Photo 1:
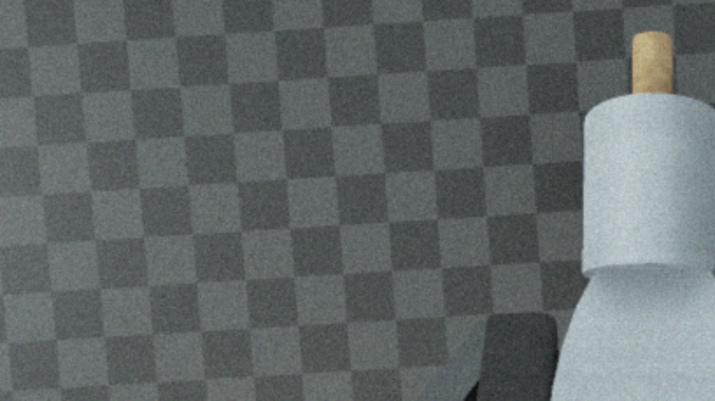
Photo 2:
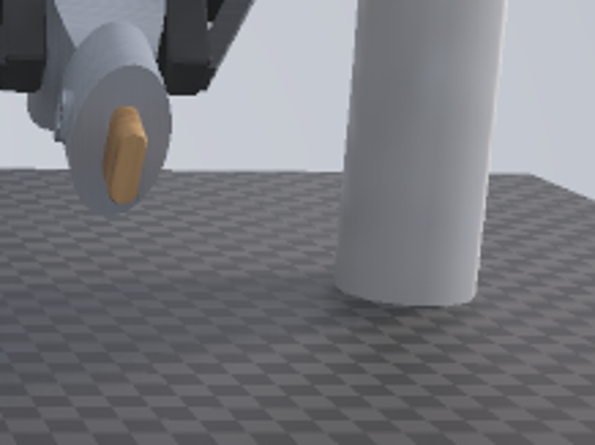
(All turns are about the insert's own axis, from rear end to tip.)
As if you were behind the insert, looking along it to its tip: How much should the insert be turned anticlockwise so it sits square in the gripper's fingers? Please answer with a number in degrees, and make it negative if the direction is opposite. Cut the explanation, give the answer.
-4
